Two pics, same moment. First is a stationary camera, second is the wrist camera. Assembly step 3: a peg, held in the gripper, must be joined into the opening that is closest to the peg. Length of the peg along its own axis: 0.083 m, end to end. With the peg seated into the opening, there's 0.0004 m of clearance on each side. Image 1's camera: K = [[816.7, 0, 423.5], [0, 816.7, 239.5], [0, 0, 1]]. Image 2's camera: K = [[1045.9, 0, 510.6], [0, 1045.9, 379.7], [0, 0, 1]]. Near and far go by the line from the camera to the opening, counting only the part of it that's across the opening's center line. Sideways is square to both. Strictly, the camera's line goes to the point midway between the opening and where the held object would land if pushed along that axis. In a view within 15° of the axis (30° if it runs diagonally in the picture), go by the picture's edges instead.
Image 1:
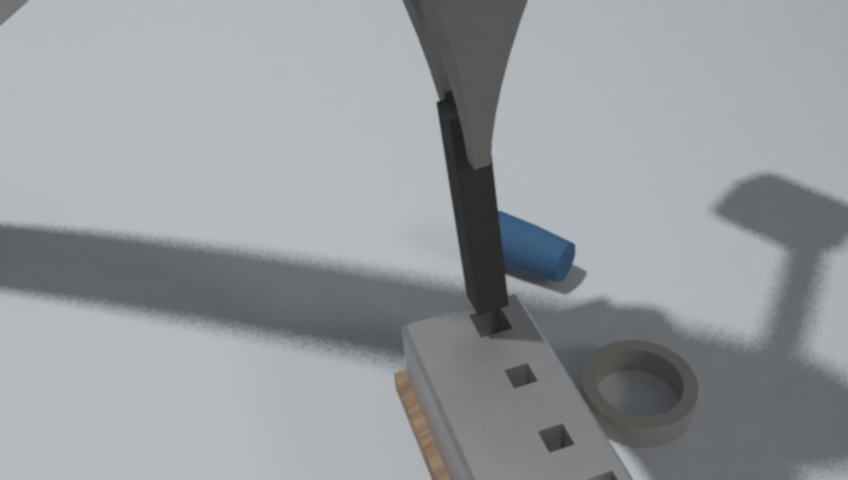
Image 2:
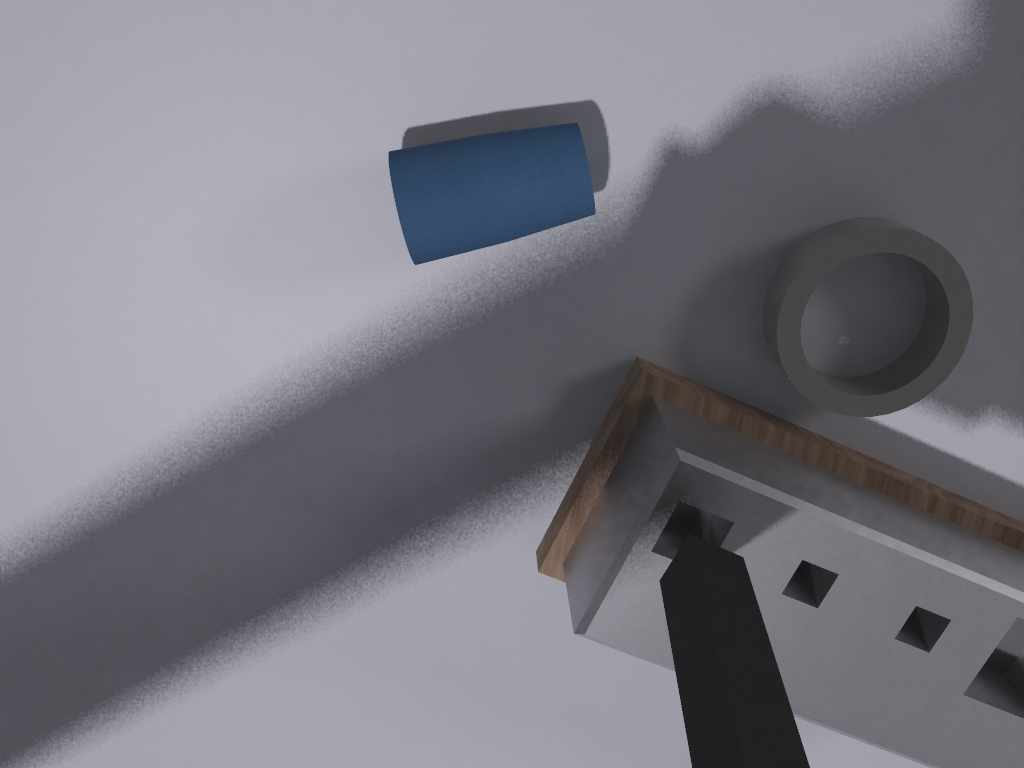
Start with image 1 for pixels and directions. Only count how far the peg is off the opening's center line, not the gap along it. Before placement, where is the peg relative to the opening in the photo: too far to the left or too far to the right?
It's too far to the left.
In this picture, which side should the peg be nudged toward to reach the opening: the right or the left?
It should be nudged toward the right.
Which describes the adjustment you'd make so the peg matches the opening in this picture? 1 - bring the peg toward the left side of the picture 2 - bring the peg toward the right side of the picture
2
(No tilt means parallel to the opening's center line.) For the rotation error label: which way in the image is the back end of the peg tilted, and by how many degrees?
Left, 5°
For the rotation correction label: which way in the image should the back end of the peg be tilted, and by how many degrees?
Right, 5°
